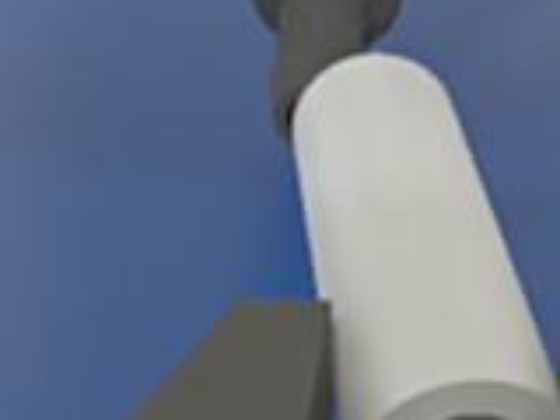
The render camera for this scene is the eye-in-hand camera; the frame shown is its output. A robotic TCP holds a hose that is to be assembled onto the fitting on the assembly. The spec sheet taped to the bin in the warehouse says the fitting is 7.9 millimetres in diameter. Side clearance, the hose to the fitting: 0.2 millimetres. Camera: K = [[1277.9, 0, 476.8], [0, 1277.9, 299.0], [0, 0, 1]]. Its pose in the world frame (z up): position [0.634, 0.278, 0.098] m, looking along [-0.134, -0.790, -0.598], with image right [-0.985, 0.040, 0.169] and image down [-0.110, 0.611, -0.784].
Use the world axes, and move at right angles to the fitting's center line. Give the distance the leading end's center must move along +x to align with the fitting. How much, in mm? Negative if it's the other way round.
+5.2

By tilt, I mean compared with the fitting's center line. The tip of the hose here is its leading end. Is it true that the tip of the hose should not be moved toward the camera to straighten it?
No

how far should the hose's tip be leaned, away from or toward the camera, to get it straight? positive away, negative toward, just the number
-5°

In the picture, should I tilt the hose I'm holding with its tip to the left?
No

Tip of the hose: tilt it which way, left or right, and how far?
8° to the right

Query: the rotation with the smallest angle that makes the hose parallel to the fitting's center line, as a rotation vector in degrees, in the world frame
[-6, 0, -8]

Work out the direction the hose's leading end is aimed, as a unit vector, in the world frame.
[0.14, -0.99, -0.05]

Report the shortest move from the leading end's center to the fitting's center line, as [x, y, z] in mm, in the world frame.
[5.2, 0.0, -0.8]

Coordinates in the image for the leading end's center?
(373, 127)

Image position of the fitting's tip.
(310, 118)

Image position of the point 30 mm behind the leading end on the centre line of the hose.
(432, 350)

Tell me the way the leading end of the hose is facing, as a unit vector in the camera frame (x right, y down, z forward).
[-0.19, -0.58, 0.79]

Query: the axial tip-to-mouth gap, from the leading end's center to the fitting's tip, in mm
1.2 mm

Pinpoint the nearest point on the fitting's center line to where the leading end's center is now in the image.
(309, 127)

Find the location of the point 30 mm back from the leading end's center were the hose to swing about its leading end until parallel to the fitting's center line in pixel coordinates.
(359, 381)

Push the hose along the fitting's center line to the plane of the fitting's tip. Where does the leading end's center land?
(374, 119)
